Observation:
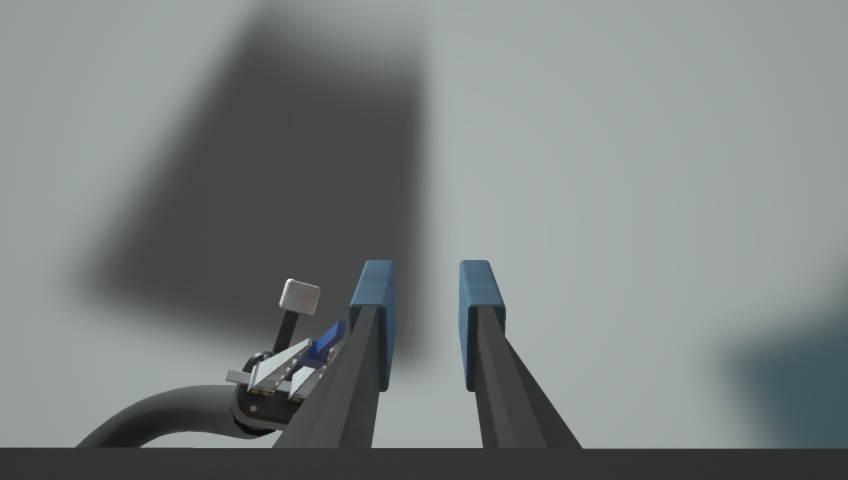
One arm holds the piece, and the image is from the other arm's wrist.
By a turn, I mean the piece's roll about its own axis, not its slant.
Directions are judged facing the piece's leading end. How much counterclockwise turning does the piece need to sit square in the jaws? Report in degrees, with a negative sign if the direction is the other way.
1
